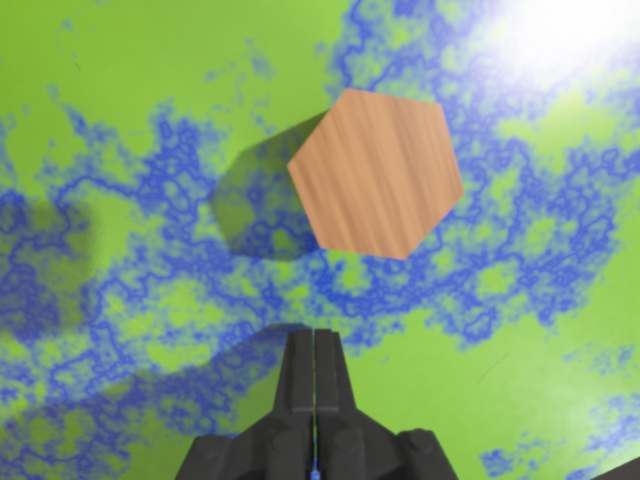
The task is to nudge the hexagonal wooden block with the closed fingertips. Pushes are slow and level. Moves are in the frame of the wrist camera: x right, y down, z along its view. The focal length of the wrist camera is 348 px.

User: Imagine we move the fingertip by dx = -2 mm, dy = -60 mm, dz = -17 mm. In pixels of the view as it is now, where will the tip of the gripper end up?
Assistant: (303, 149)

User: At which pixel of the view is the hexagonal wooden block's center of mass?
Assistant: (364, 172)

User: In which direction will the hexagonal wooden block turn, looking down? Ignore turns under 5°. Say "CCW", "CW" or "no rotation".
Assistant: CW
